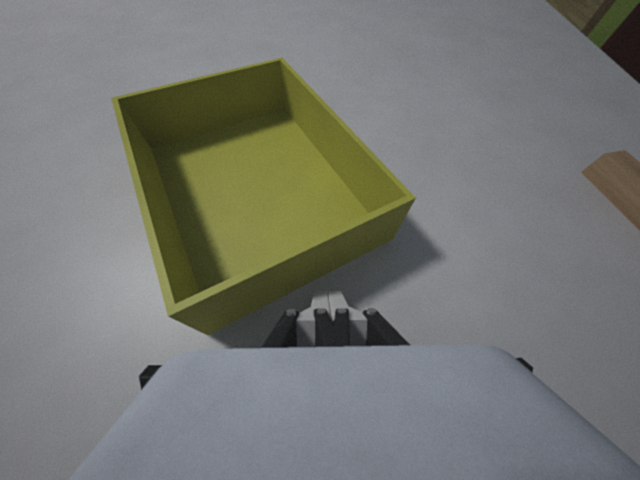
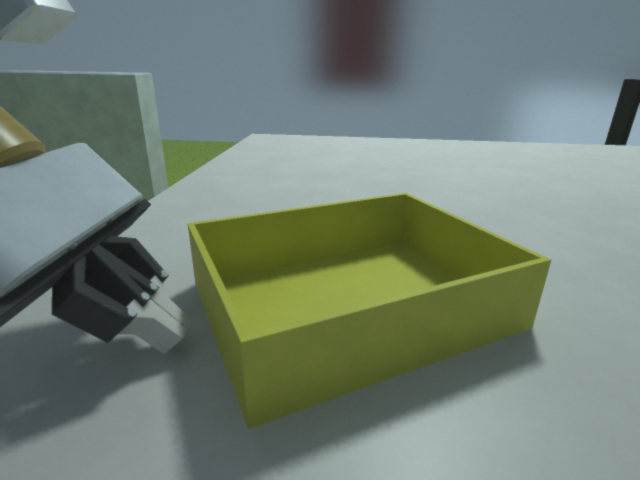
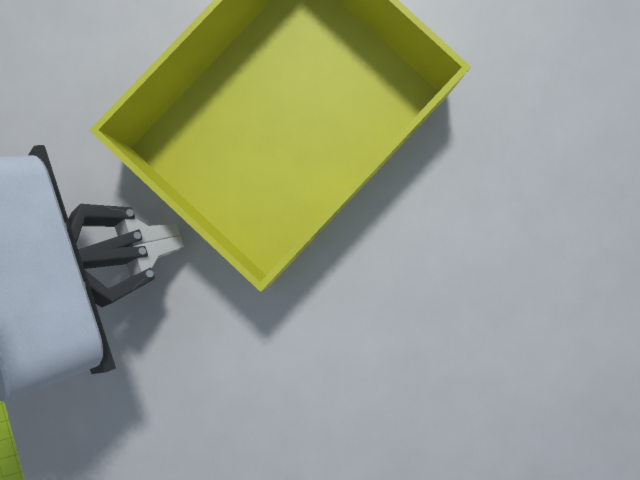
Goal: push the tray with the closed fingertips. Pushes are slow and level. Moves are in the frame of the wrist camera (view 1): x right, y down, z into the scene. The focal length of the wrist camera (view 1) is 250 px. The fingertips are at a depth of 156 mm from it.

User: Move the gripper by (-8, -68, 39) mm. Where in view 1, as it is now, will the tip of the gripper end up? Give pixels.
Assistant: (315, 204)

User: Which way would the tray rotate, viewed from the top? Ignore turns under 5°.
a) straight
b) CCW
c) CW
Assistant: b
